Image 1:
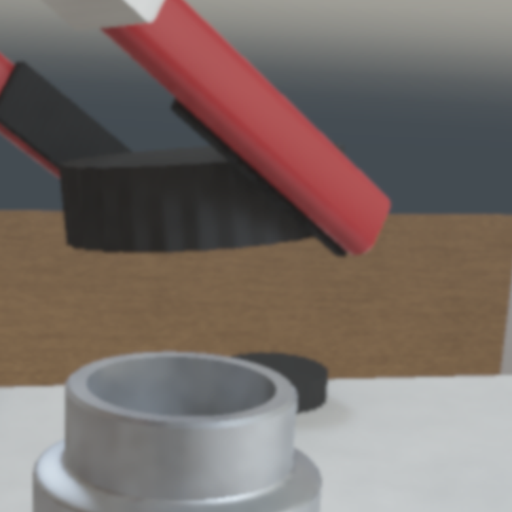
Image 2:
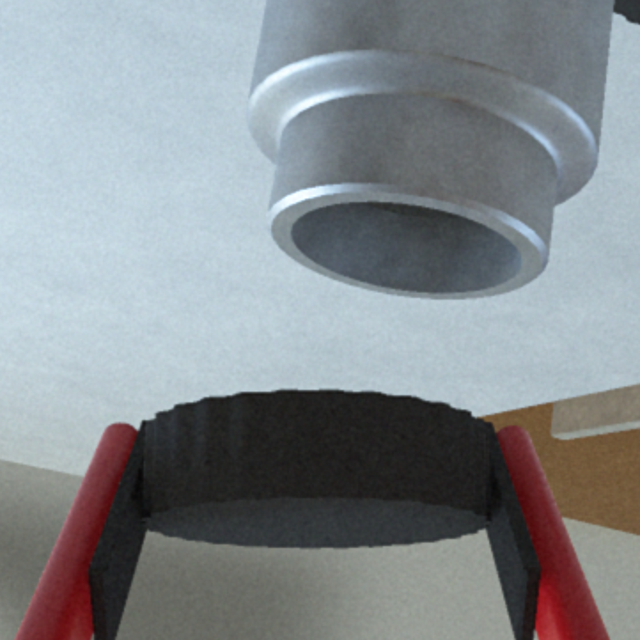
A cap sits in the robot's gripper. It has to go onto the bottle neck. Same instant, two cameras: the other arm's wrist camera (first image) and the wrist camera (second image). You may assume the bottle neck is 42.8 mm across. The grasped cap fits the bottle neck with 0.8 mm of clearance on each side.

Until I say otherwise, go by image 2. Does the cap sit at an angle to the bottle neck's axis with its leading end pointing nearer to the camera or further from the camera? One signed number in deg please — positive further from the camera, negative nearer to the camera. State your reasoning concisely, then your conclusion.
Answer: If it were straight, the cap would be seen about 79° from end-on
It's seen about 77° from end-on
Its tail end leans 79 - 77 = 2° nearer to the camera, so its leading end points further from the camera
Final answer: +2
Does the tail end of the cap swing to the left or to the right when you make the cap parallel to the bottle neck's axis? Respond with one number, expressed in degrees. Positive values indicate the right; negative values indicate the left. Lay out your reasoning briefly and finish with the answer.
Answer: Leading end at (318, 433)
10 mm back along its center line: (318, 503)
If it were straight, that would be at (308, 503)
The difference has a component of 10.2 px to the right
At about 7.18 px/mm, that's 10.2 / 7.18 = 1.4 mm
Its tail end leans asin(1.4 / 10) = 8° that way, so its leading end points to the left
Final answer: -8
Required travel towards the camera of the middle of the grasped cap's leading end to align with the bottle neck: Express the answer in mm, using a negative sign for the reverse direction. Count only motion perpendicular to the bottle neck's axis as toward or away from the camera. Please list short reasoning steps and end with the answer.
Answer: Image 2: leading end at (318, 433), bottle neck at (406, 251)
Image 1: leading end at (207, 232), bottle neck at (181, 384)
Let g be the gap along the axis, d the offset away from image 2's camera, and s the offset to the right in image 2
s ≈ -8.7 mm
In image 2 it looks 27.1 mm out along the axis: 0.93 g + 0.36 d + 0.01 s = 27.1
In image 1 it looks 3.5 mm across the axis (right is positive): 0.78 d - 0.63 s = 3.5
Solving: g = 30.2 mm, d = -2.5 mm
Final answer: -2.5
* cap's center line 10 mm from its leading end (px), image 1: (203, 173)
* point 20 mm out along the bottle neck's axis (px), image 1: (185, 278)
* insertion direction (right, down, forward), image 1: [-0.06, 0.94, 0.35]
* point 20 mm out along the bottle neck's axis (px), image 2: (387, 378)
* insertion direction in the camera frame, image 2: [0.13, -0.96, 0.23]
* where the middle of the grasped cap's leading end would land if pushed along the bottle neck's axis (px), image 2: (349, 236)
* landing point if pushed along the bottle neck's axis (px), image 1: (200, 399)
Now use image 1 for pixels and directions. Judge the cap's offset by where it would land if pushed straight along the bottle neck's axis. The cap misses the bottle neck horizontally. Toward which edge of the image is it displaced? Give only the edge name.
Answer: right
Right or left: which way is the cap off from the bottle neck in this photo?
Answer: It's off to the right.
